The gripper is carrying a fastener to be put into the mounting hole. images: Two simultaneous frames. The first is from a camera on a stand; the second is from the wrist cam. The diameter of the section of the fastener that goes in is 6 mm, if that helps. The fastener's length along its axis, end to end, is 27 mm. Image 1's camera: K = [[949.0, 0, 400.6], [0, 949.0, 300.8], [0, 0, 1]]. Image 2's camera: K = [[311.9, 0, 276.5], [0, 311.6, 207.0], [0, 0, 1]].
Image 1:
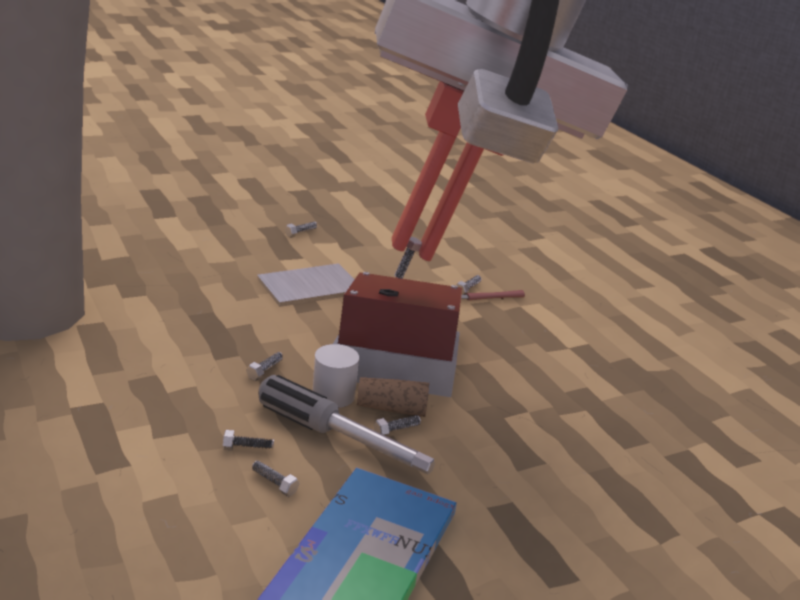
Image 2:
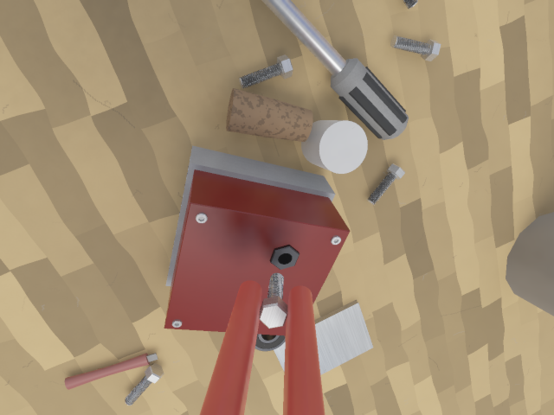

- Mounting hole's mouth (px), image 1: (389, 291)
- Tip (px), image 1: (398, 276)
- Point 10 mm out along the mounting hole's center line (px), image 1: (391, 275)
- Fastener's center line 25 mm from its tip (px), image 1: (414, 242)
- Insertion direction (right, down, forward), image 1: [-0.13, 0.96, 0.23]
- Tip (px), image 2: (276, 278)
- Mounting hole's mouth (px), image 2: (285, 258)
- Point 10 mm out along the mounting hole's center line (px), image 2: (289, 274)
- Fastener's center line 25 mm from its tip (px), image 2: (273, 313)
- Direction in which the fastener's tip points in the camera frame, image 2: [0.05, -0.27, 0.96]
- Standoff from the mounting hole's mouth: 9.3 mm
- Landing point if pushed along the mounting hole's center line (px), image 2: (273, 264)
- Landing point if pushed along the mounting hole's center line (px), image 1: (396, 291)

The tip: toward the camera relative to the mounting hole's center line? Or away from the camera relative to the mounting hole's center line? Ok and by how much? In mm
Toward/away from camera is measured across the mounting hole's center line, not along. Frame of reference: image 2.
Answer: Away, 1.2 mm

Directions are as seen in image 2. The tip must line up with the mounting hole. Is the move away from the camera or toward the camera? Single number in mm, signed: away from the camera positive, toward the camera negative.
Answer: -1.2

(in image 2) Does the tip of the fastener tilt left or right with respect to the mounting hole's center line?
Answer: Right

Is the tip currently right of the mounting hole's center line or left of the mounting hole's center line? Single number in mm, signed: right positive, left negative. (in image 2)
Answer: -5.7

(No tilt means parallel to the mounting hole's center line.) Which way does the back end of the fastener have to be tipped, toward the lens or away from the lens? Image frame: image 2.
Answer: Away from the lens
